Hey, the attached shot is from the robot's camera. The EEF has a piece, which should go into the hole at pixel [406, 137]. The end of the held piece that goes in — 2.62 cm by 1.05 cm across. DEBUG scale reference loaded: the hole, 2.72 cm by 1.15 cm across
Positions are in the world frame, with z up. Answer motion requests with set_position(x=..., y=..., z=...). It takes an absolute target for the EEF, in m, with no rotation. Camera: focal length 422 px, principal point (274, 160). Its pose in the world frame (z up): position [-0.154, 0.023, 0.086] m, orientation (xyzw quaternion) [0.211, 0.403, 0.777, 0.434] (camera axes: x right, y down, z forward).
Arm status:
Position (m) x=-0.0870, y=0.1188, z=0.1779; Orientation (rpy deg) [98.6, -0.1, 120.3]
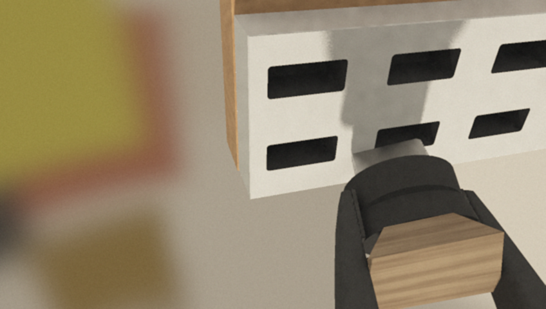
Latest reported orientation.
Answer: [98.6, -0.1, 120.3]

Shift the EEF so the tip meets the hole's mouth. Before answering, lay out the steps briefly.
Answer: Now at x=-0.0870, y=0.1188, z=0.1779
Move by x=0.0008, y=0.0107, z=-0.0046
x: -0.0870 + 0.0008 = -0.0862
y: 0.1188 + 0.0107 = 0.1295
z: 0.1779 - 0.0046 = 0.1733
So: set_position(x=-0.0862, y=0.1295, z=0.1733)

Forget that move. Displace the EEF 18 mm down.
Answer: set_position(x=-0.0870, y=0.1188, z=0.1599)
